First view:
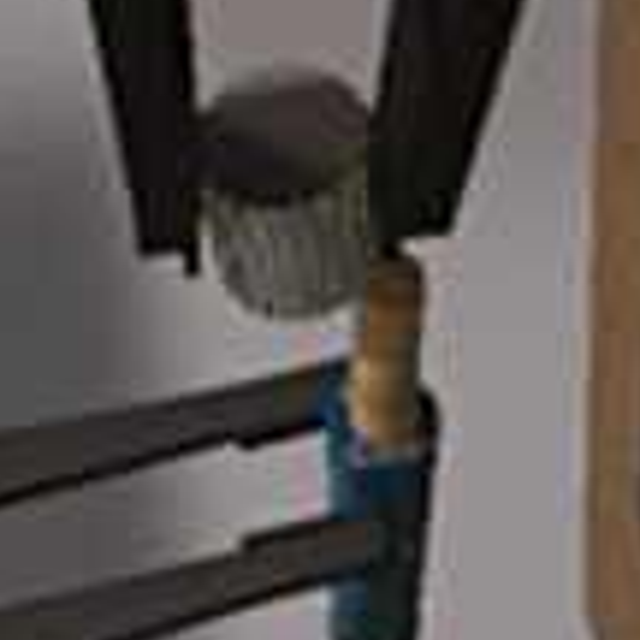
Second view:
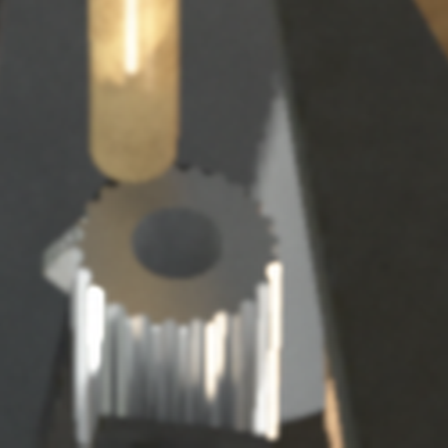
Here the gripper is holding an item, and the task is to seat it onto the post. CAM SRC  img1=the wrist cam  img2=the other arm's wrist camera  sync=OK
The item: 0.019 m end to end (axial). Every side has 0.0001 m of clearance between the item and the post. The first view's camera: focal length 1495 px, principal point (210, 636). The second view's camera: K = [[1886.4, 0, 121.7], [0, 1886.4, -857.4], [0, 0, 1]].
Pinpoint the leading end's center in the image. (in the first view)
(300, 253)
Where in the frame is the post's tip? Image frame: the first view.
(390, 279)
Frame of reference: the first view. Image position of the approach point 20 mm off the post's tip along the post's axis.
(395, 155)
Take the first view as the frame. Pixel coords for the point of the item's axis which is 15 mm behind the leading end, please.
(283, 163)
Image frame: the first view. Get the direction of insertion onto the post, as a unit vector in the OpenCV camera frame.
[0.08, 0.40, 0.91]
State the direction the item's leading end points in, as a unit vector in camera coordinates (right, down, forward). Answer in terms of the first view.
[0.17, 0.39, 0.91]
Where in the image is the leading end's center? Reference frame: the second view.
(177, 242)
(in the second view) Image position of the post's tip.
(133, 146)
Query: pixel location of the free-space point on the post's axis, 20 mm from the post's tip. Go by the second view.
(133, 304)
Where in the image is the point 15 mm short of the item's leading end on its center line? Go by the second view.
(175, 378)
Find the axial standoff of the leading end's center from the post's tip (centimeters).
0.13 cm
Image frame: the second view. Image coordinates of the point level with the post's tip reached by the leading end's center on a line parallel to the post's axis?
(177, 231)
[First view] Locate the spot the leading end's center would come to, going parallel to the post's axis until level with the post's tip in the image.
(301, 260)
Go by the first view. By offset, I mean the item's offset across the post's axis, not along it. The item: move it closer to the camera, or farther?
Closer
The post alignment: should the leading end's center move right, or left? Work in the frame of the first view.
Right
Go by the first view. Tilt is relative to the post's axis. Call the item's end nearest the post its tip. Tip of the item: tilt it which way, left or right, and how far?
5.2° to the left
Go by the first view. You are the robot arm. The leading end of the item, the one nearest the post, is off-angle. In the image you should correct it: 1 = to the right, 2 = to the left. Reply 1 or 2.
2
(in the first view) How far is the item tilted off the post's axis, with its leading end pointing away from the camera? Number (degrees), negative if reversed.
+0.6
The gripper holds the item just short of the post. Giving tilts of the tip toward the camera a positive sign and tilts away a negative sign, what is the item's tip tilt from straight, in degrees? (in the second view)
-5.2°
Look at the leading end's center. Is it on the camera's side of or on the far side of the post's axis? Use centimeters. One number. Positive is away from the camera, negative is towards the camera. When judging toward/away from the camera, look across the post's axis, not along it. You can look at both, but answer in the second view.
-0.95
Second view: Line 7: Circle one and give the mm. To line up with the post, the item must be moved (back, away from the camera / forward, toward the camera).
Back, away from the camera, 9.5 mm
